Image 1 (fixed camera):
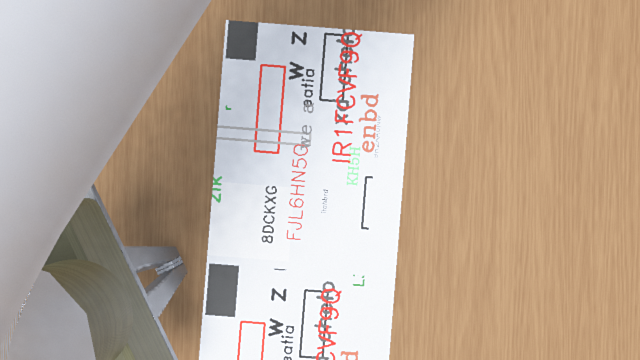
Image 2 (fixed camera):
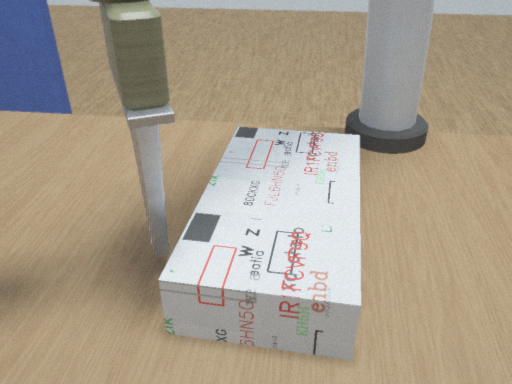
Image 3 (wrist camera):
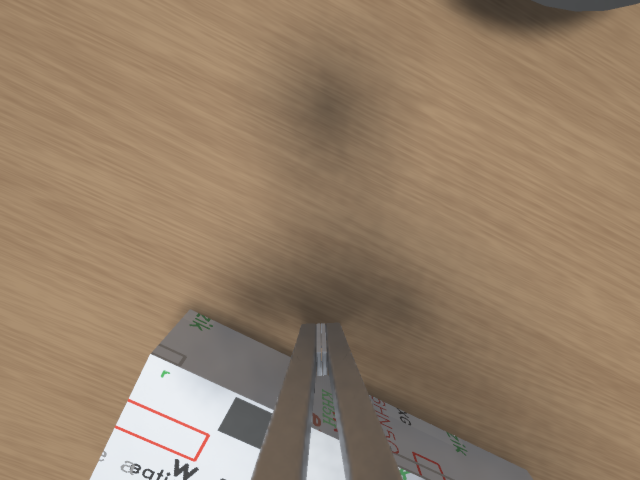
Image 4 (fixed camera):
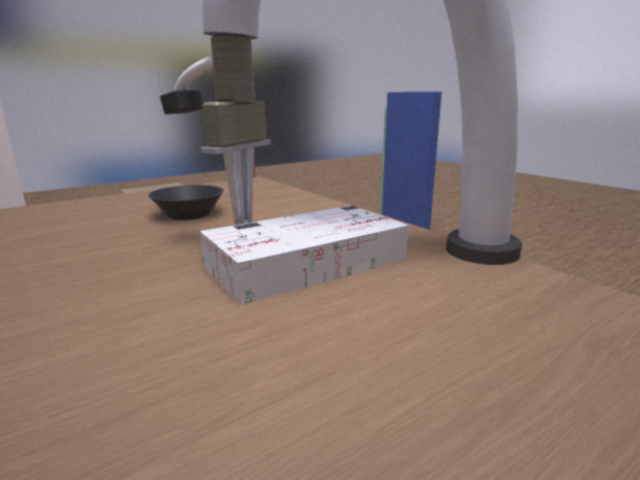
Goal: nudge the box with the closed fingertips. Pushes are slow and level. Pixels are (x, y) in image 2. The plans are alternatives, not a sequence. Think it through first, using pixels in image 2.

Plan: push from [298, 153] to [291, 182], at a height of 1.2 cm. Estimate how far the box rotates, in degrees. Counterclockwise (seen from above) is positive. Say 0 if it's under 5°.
Center of mass: [281, 215]
The line of the push goes through the center of mass.
That leaves almost no lever to turn it.
Answer: 0

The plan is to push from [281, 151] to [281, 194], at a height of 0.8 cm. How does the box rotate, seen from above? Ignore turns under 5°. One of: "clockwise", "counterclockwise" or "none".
Center of mass: [281, 215]
Looking along the push, its line passes 0.1 cm left of the center of mass.
That leaves almost no lever to turn it.
Answer: none
